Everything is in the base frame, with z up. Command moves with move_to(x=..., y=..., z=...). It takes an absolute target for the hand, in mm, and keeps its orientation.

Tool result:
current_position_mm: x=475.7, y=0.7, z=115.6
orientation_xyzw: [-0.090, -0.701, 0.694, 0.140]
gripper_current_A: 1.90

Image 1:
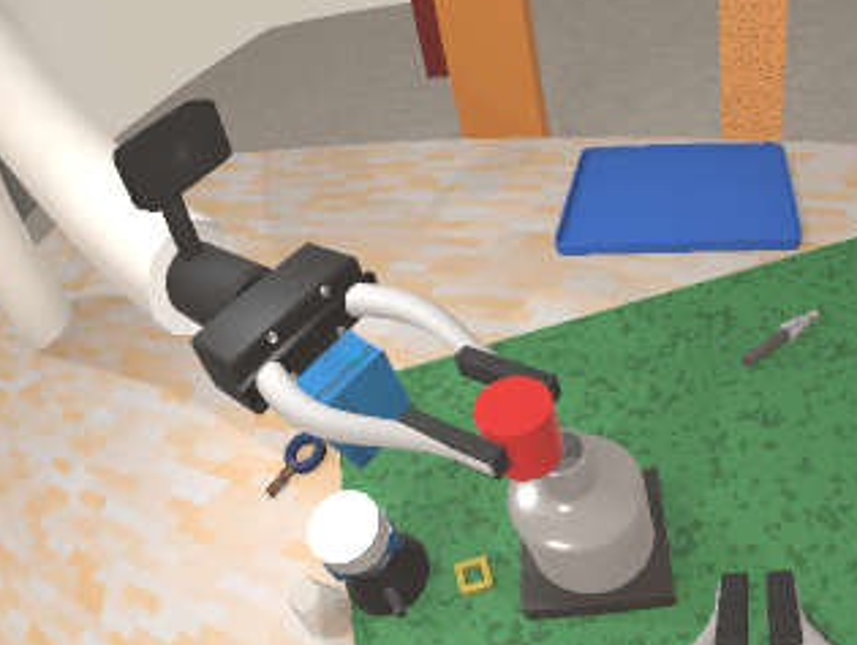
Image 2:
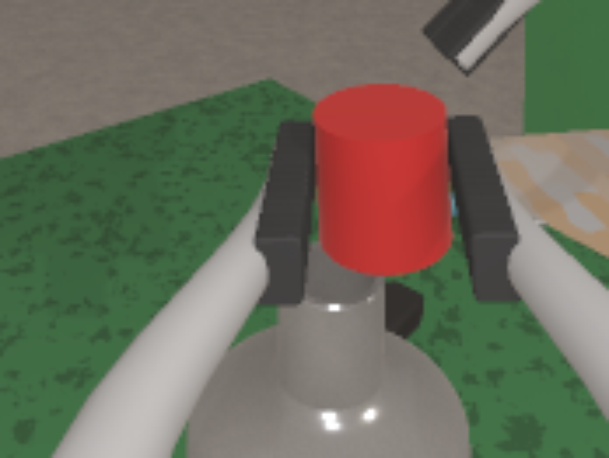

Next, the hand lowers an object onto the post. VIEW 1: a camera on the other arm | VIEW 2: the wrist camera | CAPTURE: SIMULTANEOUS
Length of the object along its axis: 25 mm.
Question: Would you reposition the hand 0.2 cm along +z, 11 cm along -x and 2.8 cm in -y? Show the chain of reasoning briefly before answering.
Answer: Now at x=475.7, y=0.7, z=115.6
Move by x=-110.0, y=-28.0, z=2.0
x: 475.7 - 110.0 = 365.7
y: 0.7 - 28.0 = -27.3
z: 115.6 + 2.0 = 117.6
=> move_to(x=365.7, y=-27.3, z=117.6)

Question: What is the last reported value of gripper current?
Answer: 1.90 A
